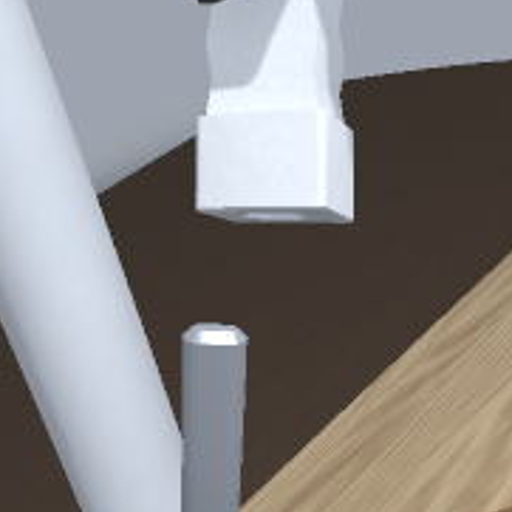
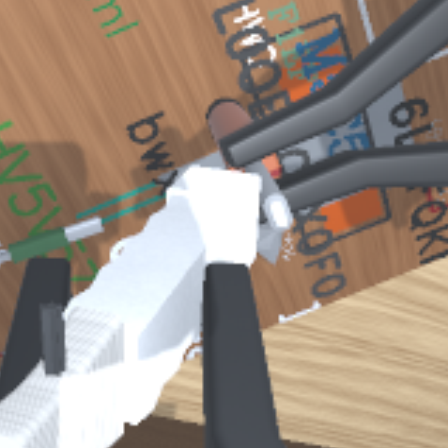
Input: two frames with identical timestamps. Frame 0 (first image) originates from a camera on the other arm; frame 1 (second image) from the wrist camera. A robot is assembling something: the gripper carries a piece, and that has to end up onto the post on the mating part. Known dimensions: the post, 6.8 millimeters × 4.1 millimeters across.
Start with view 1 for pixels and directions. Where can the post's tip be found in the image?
x=214, y=327
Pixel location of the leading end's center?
x=276, y=216
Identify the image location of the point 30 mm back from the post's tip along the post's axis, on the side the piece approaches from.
x=218, y=41
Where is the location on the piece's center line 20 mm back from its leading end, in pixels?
x=277, y=45
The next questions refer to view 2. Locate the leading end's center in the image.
x=222, y=212
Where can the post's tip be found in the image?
x=279, y=214
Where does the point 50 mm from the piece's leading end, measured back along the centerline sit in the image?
x=96, y=377
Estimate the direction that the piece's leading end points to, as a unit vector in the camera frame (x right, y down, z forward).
[0.41, -0.50, 0.76]
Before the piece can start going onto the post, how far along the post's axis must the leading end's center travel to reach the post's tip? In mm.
10.3 mm
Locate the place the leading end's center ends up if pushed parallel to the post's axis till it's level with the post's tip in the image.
x=218, y=197
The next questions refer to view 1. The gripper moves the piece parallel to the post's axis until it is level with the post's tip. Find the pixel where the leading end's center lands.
x=272, y=302
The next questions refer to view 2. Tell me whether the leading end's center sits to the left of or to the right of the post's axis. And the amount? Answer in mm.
left, 10.5 mm
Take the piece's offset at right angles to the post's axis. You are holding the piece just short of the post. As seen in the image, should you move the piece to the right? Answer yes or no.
Yes
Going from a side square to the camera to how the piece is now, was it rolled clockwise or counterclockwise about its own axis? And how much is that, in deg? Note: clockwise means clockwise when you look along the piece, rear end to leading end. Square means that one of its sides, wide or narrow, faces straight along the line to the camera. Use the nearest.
counterclockwise, 32°
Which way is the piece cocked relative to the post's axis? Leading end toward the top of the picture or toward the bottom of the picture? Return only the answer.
up
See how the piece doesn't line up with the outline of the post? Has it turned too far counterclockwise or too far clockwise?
clockwise
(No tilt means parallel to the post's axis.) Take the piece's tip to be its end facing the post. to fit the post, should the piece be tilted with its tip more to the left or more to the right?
left
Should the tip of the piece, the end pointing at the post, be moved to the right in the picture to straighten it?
No
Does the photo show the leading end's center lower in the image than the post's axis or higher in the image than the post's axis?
higher
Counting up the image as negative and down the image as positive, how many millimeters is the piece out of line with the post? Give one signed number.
-2.4 mm
